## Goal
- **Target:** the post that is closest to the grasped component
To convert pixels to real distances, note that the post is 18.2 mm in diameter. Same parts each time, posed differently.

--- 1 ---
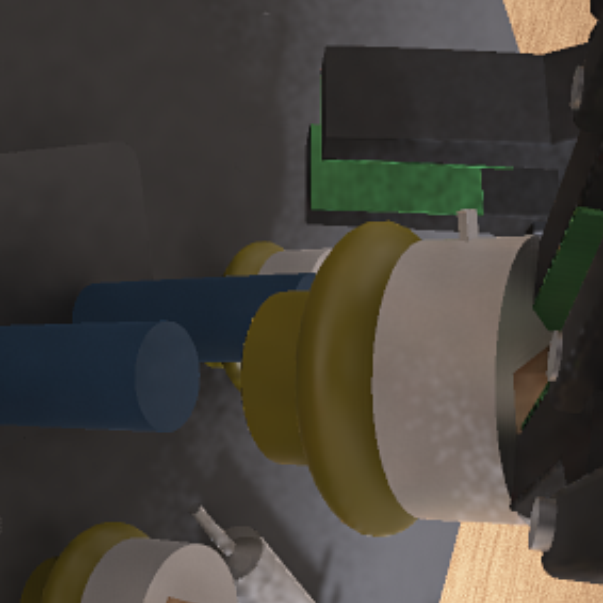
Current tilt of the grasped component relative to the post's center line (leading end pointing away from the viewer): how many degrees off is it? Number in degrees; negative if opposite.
0

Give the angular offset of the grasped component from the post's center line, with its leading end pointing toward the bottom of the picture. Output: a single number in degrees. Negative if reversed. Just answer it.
0

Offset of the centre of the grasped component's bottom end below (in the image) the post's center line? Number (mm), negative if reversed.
0

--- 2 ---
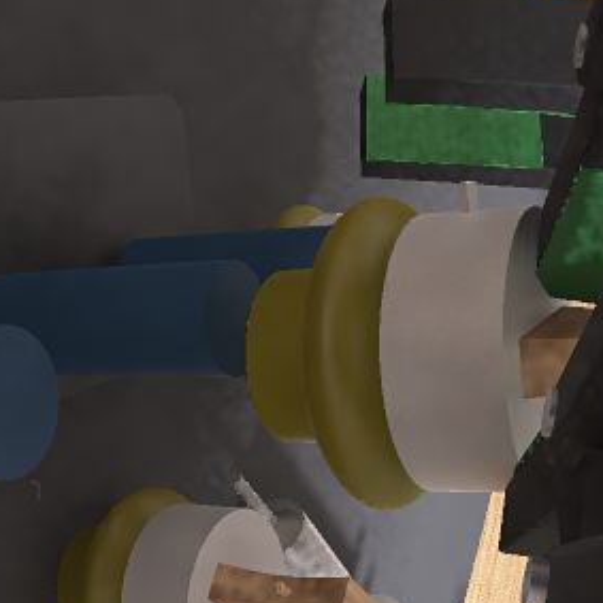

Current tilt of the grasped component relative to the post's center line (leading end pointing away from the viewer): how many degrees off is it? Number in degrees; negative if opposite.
-1

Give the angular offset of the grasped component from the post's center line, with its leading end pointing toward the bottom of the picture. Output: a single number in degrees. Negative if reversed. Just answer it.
1

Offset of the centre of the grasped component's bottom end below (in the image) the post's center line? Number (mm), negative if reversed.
6

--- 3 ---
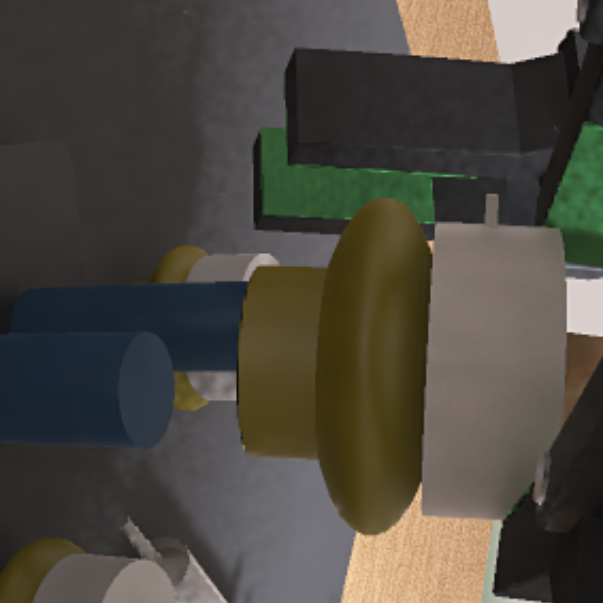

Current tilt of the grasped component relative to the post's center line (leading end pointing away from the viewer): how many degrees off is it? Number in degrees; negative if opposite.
-13

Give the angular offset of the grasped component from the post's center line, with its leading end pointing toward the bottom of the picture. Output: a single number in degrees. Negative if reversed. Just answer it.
-2

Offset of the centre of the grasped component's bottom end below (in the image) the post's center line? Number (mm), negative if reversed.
-4

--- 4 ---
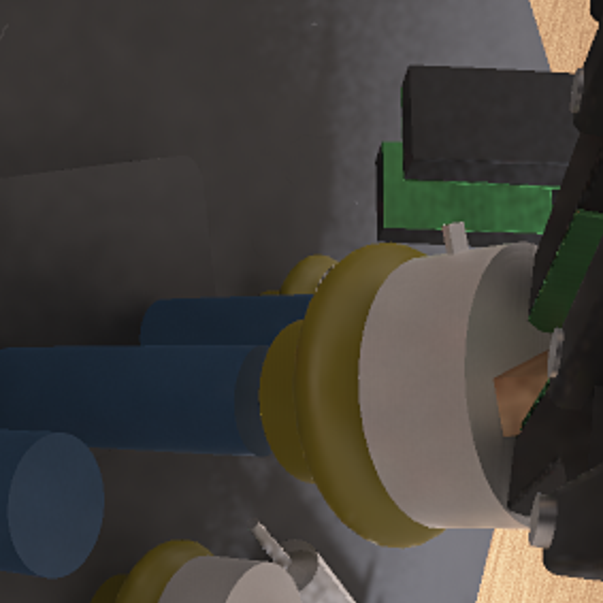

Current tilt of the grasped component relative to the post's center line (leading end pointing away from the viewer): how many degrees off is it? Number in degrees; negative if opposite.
11

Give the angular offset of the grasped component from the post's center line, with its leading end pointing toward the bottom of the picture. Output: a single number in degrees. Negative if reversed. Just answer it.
4

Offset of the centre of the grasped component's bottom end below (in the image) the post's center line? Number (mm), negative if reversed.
0

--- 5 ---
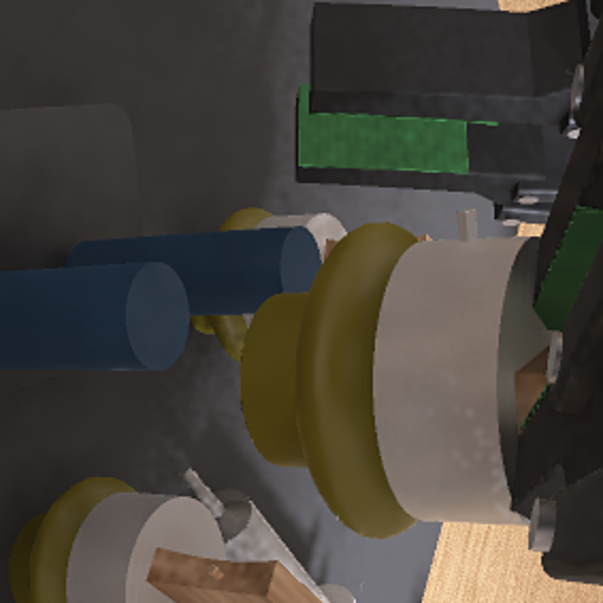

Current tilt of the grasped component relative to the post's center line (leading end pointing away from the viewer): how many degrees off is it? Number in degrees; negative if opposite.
0

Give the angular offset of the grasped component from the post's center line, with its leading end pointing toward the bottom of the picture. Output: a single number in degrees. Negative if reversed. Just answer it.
0

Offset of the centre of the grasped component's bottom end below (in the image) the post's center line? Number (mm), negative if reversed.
10
